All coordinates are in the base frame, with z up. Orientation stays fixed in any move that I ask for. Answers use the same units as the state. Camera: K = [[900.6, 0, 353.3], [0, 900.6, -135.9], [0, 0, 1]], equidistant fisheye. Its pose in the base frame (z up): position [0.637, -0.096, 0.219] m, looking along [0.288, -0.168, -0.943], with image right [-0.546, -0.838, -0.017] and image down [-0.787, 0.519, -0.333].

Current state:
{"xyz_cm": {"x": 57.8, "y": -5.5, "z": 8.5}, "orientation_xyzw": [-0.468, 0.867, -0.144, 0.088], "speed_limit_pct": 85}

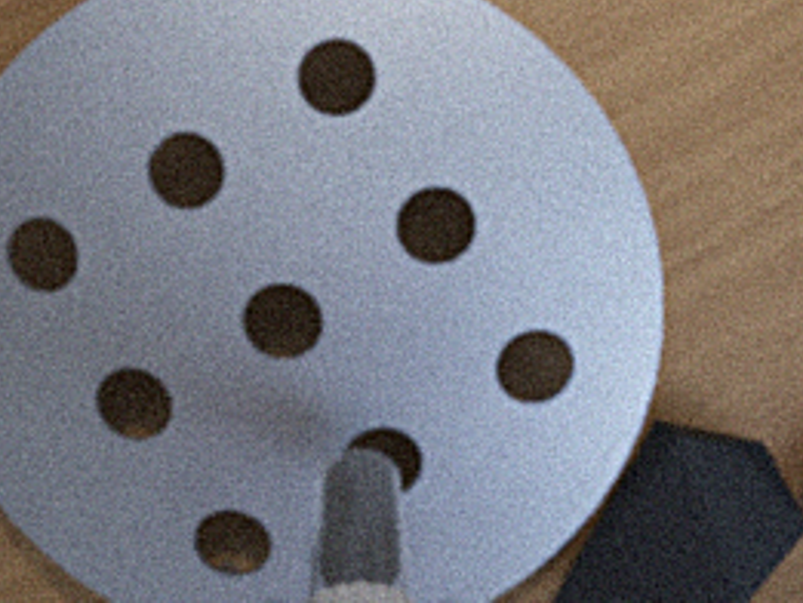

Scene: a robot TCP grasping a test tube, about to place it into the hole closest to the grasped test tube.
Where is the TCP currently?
{"x": 57.8, "y": -5.5, "z": 8.5}
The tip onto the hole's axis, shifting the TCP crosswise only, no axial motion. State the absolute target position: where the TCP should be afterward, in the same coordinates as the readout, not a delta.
{"x": 57.4, "y": -5.8, "z": 8.5}
